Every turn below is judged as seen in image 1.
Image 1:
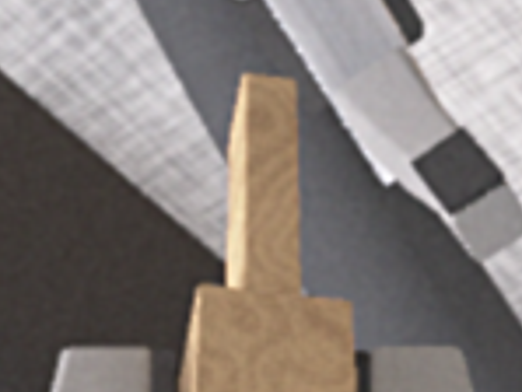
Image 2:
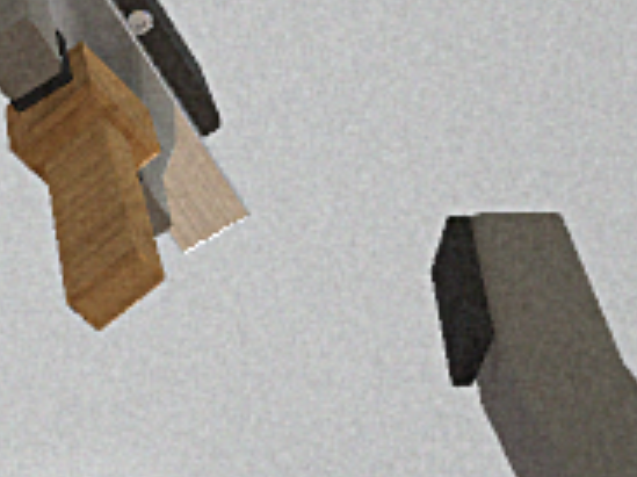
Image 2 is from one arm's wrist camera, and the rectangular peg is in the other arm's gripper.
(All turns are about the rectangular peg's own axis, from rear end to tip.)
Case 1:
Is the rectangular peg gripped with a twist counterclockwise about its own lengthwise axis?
No
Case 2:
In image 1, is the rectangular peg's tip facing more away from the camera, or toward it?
Away
